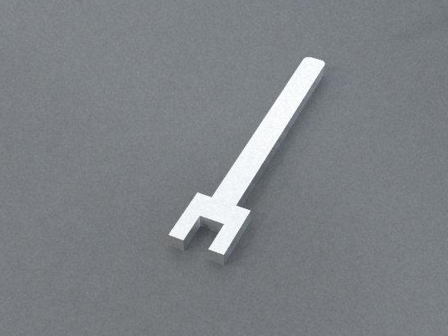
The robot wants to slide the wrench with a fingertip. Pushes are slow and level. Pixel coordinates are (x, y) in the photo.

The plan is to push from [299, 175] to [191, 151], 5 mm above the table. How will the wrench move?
It slides, and turns clockwise by about 20° (seen from above).
